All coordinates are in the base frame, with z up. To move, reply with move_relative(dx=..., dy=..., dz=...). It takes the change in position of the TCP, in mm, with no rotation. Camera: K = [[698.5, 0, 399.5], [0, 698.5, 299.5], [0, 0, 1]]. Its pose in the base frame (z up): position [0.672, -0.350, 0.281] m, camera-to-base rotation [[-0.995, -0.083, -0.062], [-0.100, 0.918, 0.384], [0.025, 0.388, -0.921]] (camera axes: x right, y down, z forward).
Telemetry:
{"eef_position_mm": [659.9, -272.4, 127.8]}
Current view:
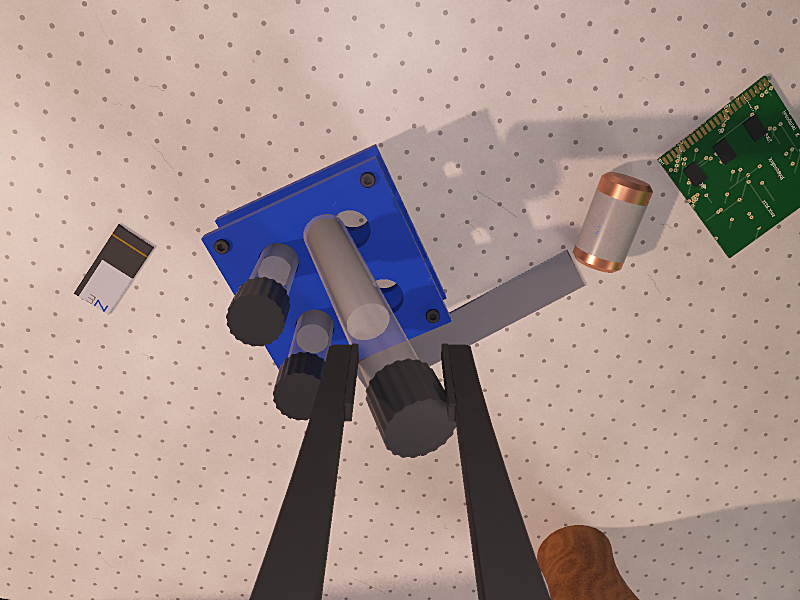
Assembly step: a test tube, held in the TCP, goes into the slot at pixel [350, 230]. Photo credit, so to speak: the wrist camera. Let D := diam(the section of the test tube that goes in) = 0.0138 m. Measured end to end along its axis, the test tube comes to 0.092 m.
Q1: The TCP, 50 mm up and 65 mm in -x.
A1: move_relative(dx=-65.0, dy=0.0, dz=50.0)
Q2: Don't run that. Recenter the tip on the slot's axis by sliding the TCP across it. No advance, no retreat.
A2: move_relative(dx=-7.8, dy=6.4, dz=0.0)
